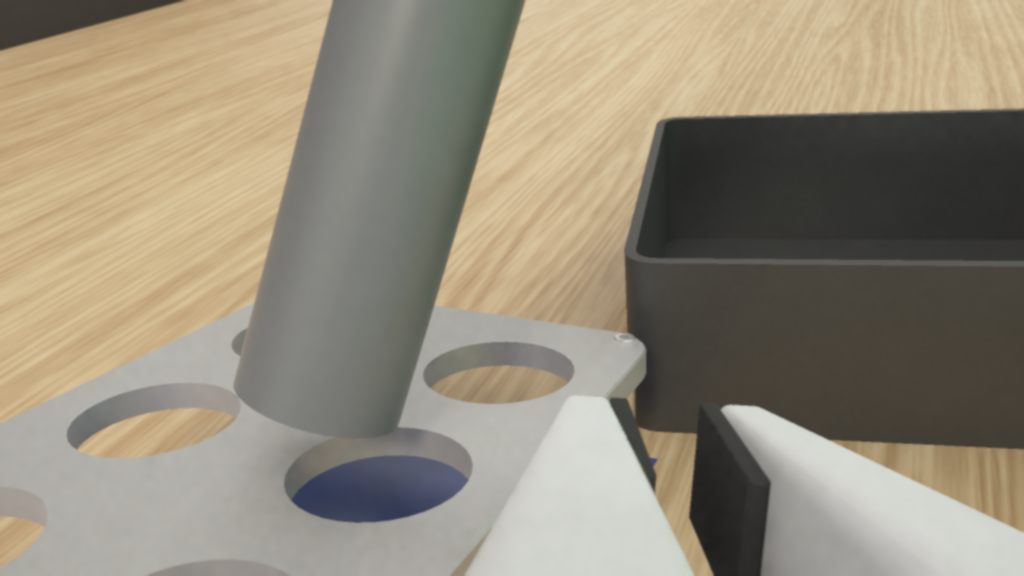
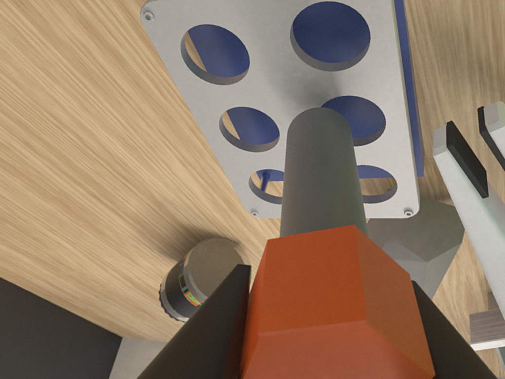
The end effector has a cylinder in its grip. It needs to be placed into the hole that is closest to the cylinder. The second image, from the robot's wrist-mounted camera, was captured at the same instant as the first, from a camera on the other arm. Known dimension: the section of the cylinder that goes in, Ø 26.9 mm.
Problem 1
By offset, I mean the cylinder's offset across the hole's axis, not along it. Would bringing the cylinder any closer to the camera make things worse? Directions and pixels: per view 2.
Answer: No
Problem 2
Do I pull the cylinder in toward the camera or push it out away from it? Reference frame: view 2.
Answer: Pull it in toward the camera, 3 mm.
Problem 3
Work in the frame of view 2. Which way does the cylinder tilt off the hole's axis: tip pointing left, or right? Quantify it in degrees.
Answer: left, 8°
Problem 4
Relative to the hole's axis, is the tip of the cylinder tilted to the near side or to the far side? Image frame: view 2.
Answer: far side
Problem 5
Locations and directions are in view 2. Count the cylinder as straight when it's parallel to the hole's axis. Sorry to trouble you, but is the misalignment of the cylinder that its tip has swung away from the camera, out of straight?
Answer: Yes
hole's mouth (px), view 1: (379, 470)
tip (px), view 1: (318, 400)
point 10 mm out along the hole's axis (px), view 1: (374, 412)
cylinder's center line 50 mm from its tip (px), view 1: (403, 95)
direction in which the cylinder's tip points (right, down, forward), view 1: [-0.29, 0.94, 0.20]
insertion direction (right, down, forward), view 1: [0.03, 0.94, 0.33]
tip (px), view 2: (318, 136)
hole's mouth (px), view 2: (350, 122)
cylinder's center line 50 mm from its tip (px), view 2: (322, 207)
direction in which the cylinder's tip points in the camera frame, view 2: [0.09, -0.56, 0.83]
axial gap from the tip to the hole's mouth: 9 mm
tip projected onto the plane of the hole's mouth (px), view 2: (322, 121)
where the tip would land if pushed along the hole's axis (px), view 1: (323, 451)
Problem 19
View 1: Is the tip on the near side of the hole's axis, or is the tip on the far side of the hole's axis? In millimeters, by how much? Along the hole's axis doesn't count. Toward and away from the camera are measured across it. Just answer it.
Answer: far side, 9 mm
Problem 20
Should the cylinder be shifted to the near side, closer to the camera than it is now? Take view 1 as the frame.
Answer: Yes
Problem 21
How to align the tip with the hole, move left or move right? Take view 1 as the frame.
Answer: right
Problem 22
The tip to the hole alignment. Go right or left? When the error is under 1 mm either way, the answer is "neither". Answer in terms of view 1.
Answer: right
